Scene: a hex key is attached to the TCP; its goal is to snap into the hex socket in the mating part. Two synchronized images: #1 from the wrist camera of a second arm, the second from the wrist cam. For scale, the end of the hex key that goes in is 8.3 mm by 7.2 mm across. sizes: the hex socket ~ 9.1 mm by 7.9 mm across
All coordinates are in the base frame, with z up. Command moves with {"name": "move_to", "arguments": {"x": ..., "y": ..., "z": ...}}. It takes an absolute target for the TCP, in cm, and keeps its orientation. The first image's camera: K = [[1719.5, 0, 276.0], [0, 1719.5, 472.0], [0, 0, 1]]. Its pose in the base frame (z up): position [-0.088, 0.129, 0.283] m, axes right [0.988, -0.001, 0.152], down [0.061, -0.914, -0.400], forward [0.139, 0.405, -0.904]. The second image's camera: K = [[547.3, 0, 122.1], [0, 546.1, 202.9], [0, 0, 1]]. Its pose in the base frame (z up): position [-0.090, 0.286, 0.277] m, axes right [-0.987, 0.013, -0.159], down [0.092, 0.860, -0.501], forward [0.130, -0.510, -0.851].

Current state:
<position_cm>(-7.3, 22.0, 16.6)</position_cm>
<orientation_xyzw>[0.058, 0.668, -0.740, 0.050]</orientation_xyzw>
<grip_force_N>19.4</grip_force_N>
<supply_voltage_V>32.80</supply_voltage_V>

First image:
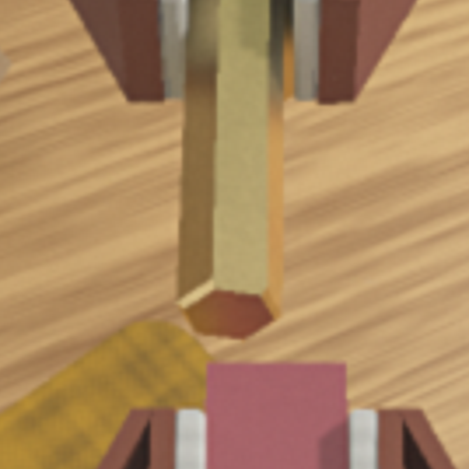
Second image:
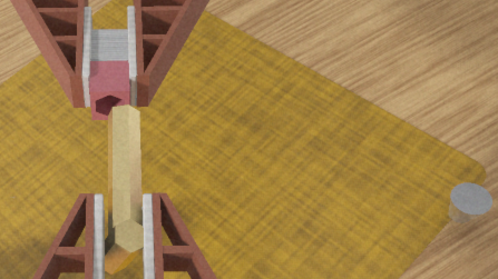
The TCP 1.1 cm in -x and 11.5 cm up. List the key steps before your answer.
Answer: Now at (-7.3, 22.0, 16.6)
Move by (-1.1, 0.0, 11.5)
x: -7.3 - 1.1 = -8.4
y: 22.0 + 0.0 = 22.0
z: 16.6 + 11.5 = 28.1
Answer: {"name": "move_to", "arguments": {"x": -8.4, "y": 22.0, "z": 28.1}}
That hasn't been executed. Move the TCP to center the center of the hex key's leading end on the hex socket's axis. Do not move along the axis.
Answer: {"name": "move_to", "arguments": {"x": -6.9, "y": 22.0, "z": 16.3}}
